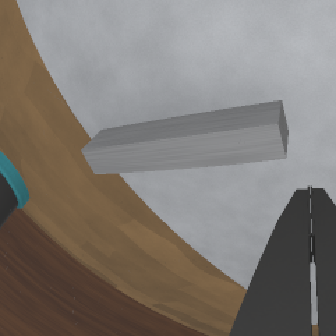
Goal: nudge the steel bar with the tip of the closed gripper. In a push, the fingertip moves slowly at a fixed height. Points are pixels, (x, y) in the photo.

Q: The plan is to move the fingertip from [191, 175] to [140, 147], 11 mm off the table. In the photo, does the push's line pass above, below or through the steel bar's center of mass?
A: Below it

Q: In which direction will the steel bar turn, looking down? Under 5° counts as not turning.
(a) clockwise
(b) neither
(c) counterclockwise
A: a
